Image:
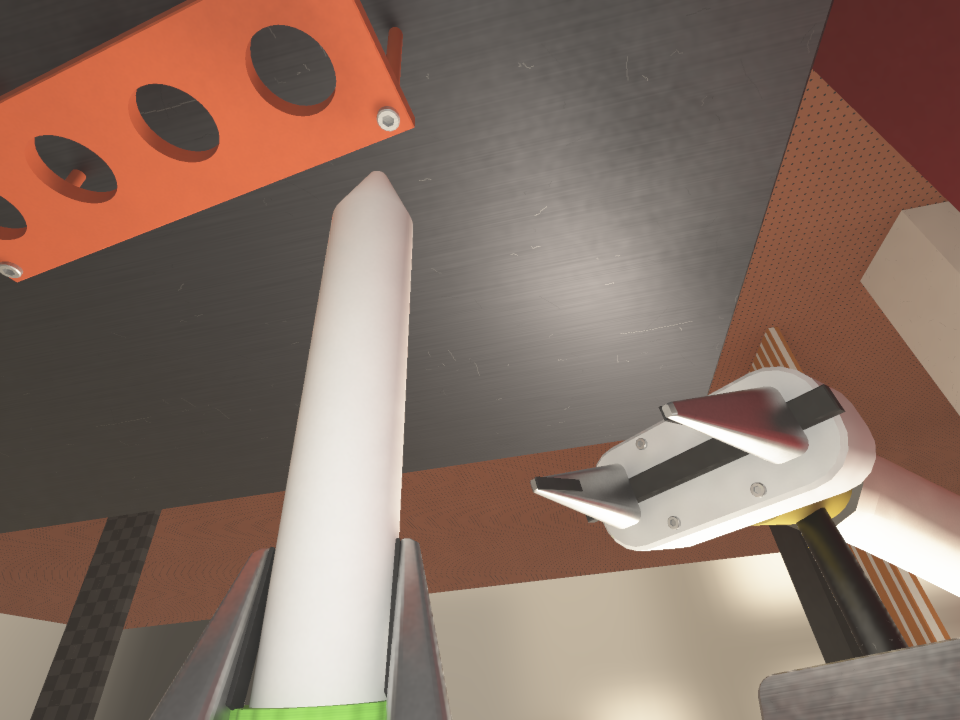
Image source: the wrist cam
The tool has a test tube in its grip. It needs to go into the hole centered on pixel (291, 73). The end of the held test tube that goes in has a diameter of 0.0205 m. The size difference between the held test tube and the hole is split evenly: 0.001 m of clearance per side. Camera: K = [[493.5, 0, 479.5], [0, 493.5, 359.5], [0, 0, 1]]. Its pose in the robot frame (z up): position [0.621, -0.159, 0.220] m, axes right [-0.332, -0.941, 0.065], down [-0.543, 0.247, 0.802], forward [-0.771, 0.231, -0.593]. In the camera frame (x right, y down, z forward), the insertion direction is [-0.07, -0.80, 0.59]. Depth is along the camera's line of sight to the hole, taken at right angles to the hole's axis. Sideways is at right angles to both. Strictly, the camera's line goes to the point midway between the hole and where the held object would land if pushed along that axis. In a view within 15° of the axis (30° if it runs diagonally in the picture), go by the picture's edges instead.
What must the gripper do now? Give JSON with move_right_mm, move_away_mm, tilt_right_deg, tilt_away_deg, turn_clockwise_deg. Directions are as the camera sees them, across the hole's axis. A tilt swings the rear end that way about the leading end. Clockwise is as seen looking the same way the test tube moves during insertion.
{"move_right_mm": -26.6, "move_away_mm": -11.8, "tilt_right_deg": 0, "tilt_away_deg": -5, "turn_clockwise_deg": 0}

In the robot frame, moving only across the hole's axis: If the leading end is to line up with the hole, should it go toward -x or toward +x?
+x

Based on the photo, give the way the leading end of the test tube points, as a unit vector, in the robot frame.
[0.07, -0.05, -1.00]

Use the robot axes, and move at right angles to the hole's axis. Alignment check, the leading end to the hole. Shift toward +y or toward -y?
+y
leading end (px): (378, 178)
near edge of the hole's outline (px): (297, 28)
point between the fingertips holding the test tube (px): (337, 548)
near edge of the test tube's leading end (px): (380, 171)
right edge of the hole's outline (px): (335, 90)
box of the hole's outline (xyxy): [245, 24, 336, 116]
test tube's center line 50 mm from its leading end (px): (362, 324)
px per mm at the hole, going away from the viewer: 3.8
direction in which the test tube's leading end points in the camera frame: [-0.04, -0.85, 0.53]
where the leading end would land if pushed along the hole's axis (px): (381, 148)
